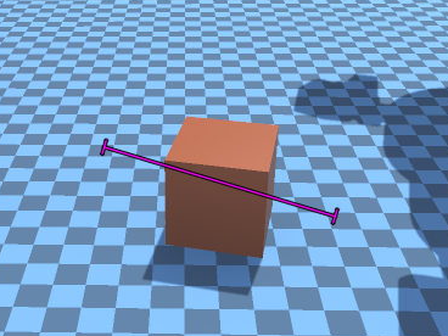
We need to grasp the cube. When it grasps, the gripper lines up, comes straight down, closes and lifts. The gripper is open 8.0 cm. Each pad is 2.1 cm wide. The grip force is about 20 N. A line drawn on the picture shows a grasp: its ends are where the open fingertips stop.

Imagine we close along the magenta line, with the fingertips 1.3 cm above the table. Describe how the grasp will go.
It's held firmly, and lifts cleanly.
